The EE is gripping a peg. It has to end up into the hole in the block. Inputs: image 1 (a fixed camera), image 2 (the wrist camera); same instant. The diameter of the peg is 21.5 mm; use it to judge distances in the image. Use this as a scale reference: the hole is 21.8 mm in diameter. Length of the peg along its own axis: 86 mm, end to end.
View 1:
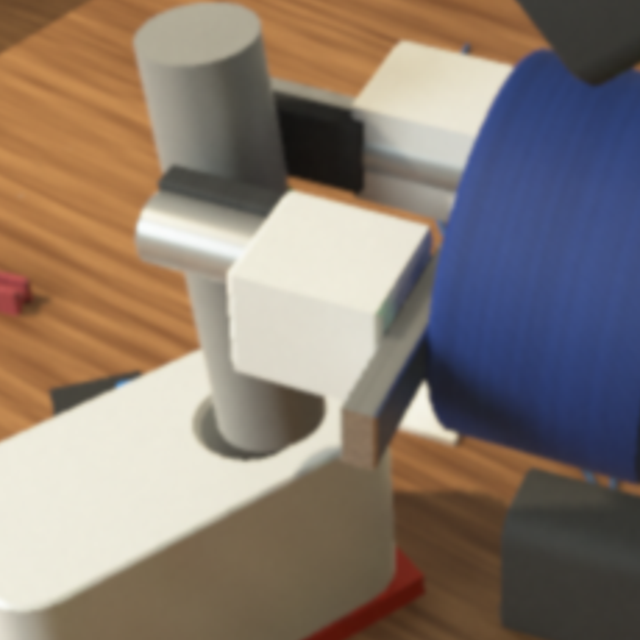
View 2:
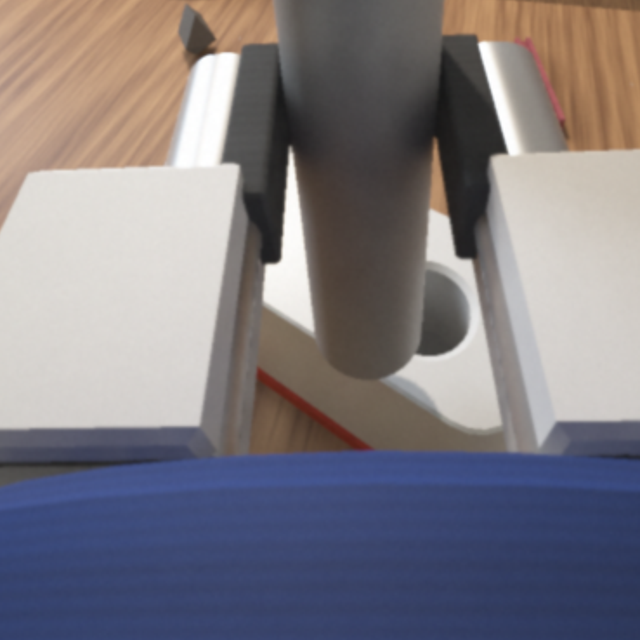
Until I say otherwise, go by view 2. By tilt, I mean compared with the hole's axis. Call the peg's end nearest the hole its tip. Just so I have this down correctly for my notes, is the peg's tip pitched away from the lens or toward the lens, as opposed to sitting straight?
Toward
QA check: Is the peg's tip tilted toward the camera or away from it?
The tip is tilted 5° toward the camera.
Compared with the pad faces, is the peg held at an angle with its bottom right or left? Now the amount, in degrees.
1° left
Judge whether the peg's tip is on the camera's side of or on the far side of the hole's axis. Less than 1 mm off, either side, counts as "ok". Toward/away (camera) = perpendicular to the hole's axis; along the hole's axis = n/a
Camera's side
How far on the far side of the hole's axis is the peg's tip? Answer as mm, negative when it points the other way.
-14.4
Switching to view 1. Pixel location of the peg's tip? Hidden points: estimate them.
[272, 414]
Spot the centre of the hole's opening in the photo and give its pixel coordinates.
[251, 419]
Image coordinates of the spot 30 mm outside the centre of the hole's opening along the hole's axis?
[239, 310]
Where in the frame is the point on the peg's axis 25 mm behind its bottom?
[253, 315]
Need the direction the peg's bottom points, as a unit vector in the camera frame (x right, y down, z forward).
[0.08, 0.81, 0.58]
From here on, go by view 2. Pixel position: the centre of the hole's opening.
[425, 307]
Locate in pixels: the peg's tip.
[367, 325]
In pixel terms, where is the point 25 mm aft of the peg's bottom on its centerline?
[365, 246]
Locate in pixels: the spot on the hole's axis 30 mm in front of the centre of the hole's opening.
[431, 234]
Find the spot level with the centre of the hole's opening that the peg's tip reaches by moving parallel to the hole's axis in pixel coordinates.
[368, 364]
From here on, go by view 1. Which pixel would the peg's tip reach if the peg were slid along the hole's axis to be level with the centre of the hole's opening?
[279, 479]
